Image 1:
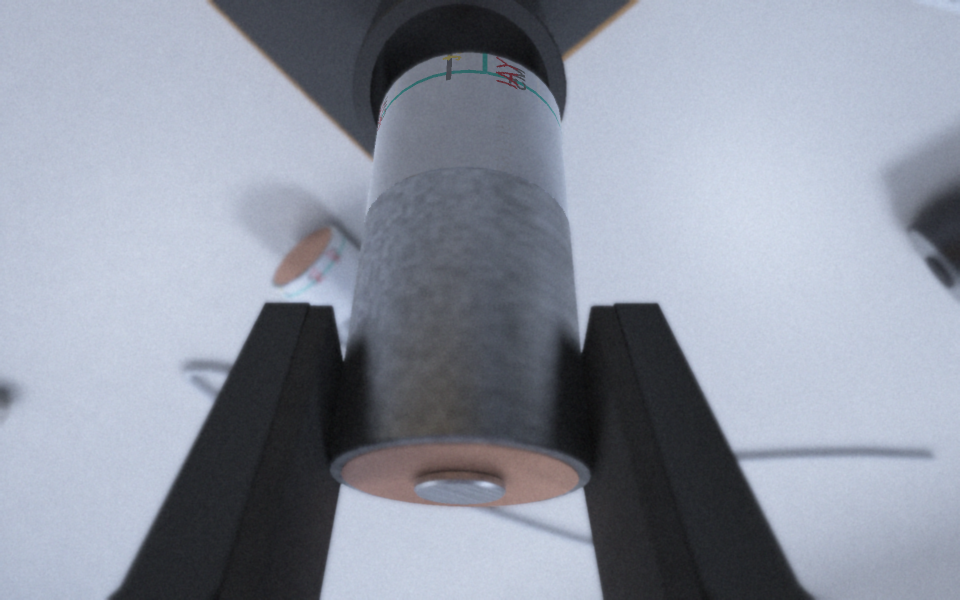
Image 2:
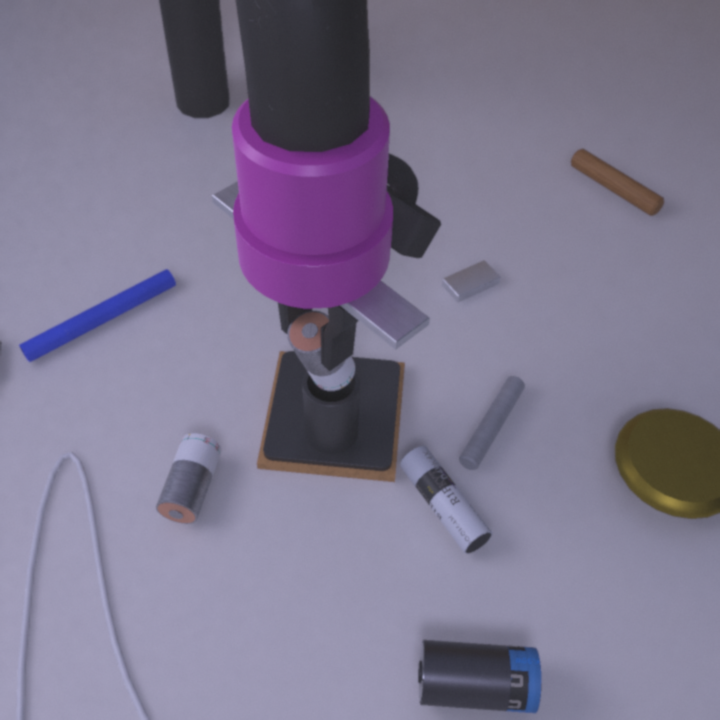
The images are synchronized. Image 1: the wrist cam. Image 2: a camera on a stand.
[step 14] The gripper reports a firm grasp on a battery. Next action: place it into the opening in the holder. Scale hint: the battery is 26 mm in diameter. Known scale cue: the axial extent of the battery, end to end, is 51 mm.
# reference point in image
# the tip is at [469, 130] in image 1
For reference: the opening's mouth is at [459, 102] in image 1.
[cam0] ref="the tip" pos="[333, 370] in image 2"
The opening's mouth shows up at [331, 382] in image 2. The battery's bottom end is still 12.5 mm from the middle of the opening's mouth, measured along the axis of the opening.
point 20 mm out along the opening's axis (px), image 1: [459, 158]
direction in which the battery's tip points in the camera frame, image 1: [0.02, -0.86, 0.52]
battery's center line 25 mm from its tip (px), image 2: [322, 351]
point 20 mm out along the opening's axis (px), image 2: [331, 361]
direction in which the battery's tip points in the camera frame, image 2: [0.22, 0.43, 0.88]
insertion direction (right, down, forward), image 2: [-0.03, 0.62, 0.79]
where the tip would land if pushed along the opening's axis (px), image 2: [333, 383]
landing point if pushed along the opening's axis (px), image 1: [469, 98]
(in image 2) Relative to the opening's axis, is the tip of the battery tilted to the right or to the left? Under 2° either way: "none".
right
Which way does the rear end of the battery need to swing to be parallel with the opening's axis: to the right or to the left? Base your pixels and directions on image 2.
right
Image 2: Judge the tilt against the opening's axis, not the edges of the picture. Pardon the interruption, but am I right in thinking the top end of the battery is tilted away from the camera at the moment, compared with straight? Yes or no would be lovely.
No
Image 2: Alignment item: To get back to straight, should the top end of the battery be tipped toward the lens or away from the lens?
The top end should be tipped 12° away from the lens.
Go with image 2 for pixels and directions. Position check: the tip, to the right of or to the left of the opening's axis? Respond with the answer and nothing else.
right
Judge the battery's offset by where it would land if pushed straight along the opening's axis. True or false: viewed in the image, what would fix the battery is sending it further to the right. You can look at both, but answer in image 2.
False
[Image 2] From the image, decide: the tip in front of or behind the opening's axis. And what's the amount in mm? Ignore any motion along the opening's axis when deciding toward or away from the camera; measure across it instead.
1 mm in front
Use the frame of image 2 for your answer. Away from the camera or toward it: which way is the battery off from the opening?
toward
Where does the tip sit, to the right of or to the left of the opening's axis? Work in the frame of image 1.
right
